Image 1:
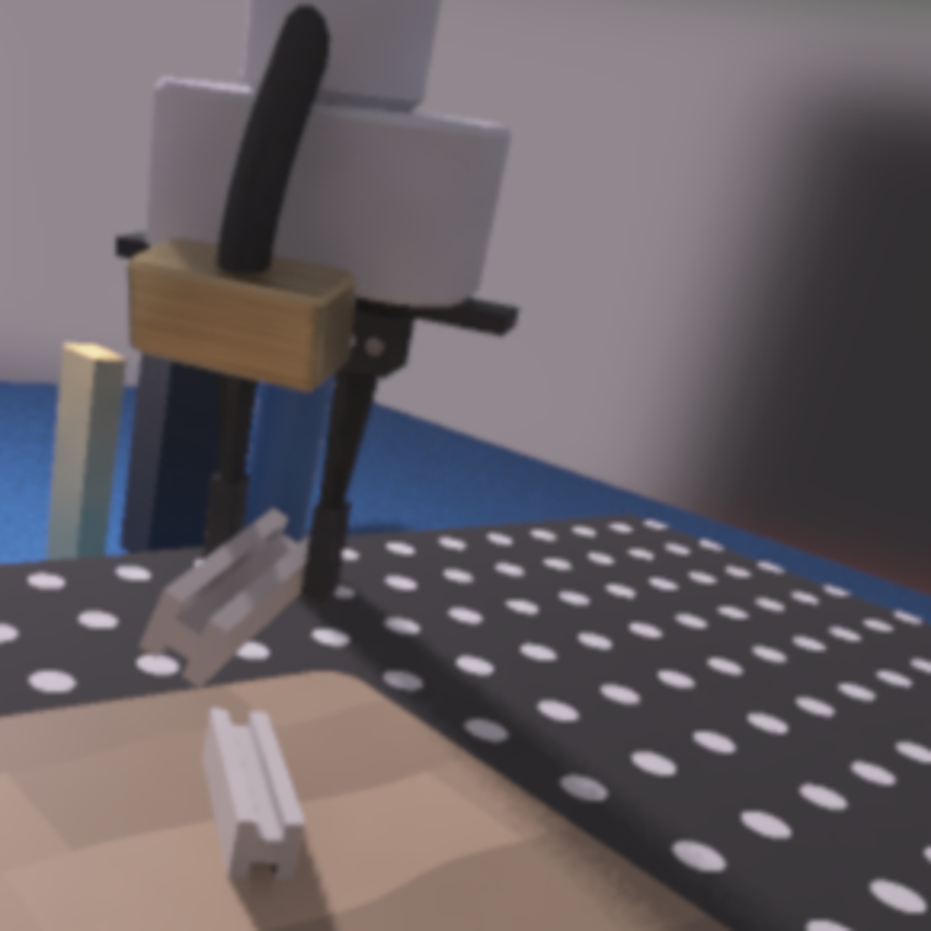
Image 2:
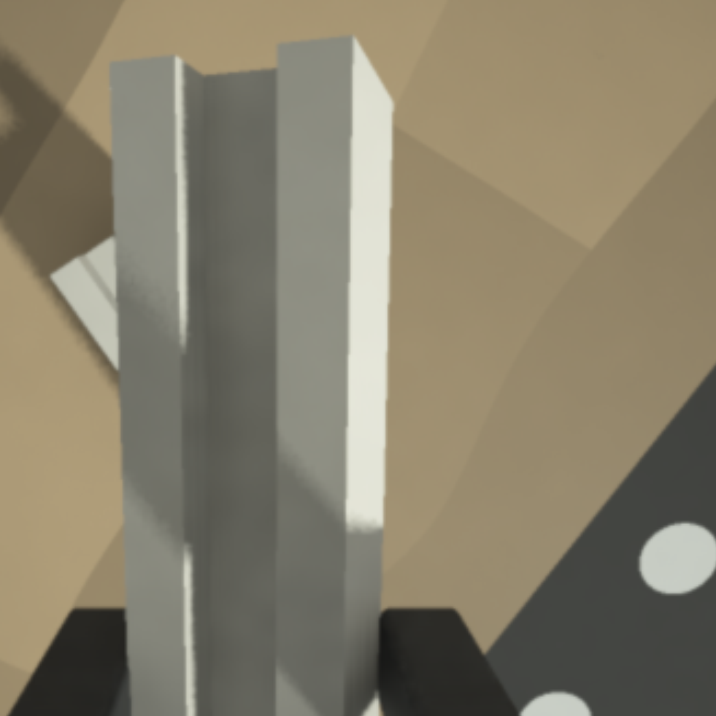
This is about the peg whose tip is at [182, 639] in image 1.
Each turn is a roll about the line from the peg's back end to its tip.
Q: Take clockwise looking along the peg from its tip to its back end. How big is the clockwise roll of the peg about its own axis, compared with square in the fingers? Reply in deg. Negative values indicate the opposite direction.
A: 18

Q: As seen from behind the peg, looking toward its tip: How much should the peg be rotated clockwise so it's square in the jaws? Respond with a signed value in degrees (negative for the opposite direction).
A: 18

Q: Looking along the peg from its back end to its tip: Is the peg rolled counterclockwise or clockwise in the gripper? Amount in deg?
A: counterclockwise, 18 deg
